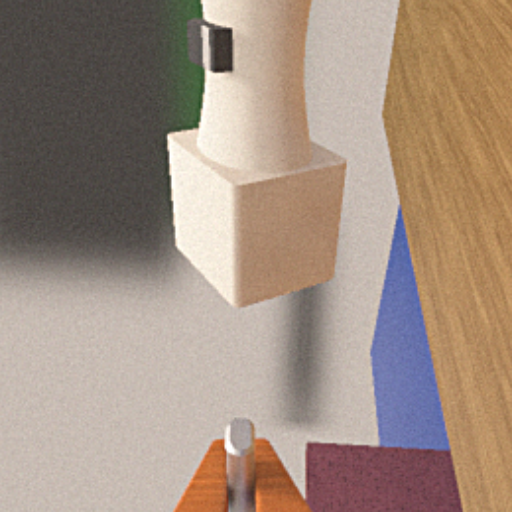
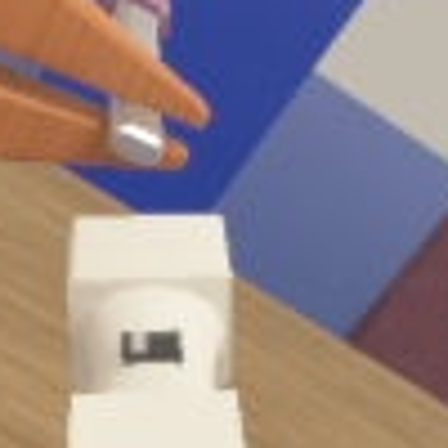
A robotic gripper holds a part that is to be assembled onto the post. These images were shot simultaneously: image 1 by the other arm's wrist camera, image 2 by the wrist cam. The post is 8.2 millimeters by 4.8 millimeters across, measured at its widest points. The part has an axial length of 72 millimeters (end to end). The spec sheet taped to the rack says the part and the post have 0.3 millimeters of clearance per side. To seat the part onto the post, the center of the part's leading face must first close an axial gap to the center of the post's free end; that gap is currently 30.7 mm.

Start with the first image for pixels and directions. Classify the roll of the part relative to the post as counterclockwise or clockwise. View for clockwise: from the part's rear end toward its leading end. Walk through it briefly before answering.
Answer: Across its leading end, its midline runs from (202, 275) to (298, 249)
Matched to the post, that would run from (196, 262) to (306, 261)
So it's rolled about 28° counterclockwise
Answer: counterclockwise

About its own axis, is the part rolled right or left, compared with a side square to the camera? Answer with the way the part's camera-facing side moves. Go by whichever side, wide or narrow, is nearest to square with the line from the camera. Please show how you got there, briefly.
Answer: Across its leading end, its midline runs from (202, 275) to (298, 249)
Square to the camera, that would run from (196, 261) to (307, 262)
So it's rolled about 30° right
Answer: right

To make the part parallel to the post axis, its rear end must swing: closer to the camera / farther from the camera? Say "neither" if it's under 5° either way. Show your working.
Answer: Leading end at (252, 261)
30 mm back along its center line: (255, 1)
If it were straight, that would be at (252, 2)
The difference has a component of 0.7 px farther from the camera
At about 1.6 px/mm, that's 0.7 / 1.6 = 0.4 mm
Its rear end leans asin(0.4 / 30) = 1° that way, so its leading end points closer to the camera
Answer: neither

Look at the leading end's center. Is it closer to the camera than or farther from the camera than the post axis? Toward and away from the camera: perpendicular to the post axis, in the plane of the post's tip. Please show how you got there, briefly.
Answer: The first image: leading end at (252, 261), post at (240, 433)
The second image: leading end at (148, 268), post at (136, 147)
Let g be the gap along the axis, d the offset away from the first image's camera, and s the offset to the right in the first image
s ≈ 1.9 mm
In the first image it looks 22.4 mm out along the axis: 0.67 g + 0.74 d - 0.01 s = 22.4
In the second image it looks 1.4 mm across the axis (right is positive): 0.89 d - 0.46 s = 1.4
Solving: g = 30.6 mm, d = 2.6 mm
Answer: farther

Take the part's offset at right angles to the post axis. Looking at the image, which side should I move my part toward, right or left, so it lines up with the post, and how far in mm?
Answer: Left, 1.9 mm

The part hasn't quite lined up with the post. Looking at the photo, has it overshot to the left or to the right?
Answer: It has overshot to the right.
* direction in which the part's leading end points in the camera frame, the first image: [-0.01, 0.79, 0.61]
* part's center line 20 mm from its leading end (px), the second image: (152, 357)
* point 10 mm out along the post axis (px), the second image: (136, 177)
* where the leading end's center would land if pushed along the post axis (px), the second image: (146, 166)
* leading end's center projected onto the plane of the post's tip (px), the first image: (251, 421)

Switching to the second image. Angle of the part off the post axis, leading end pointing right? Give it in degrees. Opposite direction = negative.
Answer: 0
